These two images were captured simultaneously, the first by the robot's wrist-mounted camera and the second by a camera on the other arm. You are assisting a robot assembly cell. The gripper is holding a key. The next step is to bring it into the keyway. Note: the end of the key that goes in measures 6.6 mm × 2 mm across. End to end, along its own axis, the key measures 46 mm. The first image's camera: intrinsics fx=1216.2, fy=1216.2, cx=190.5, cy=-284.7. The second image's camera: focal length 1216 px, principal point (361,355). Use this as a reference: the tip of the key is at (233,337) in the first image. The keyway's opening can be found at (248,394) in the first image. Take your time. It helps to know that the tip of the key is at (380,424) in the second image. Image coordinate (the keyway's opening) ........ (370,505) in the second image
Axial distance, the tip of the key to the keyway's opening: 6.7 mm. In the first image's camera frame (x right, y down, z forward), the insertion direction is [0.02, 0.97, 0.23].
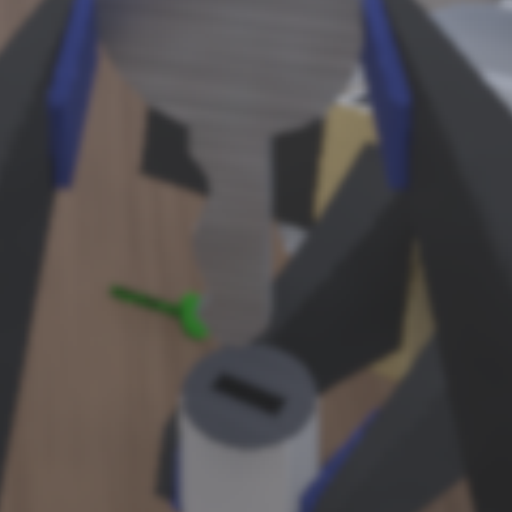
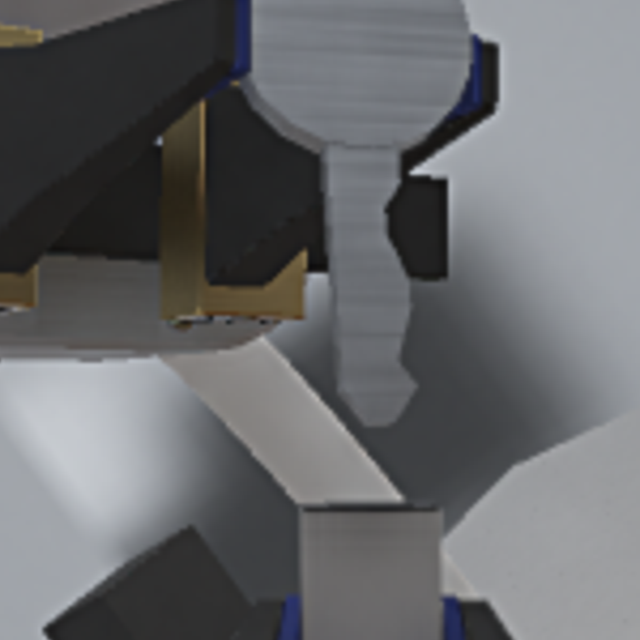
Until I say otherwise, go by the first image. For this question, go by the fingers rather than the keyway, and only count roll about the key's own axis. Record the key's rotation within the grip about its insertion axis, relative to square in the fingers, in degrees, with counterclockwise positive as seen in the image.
-13°
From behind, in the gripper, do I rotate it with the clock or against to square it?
against
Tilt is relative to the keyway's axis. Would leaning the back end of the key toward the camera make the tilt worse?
Yes
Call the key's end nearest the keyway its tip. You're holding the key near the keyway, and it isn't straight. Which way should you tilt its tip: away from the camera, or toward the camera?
toward
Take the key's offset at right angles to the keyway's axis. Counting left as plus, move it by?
-1.3 mm
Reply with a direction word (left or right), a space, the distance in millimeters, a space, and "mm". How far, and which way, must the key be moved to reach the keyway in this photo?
right 1.3 mm
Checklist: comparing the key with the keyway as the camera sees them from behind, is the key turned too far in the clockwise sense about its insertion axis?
No
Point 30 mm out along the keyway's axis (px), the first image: (245,103)
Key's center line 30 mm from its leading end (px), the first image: (228,64)
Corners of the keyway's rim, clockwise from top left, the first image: (221,371), (288,399), (276,418), (208,389)
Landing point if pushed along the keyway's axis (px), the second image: (381,504)
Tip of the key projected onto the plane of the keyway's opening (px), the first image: (234,399)
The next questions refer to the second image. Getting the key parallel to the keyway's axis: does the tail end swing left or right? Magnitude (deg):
Right, 4 degrees
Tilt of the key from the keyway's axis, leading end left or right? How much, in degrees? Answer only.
Right, 4 degrees
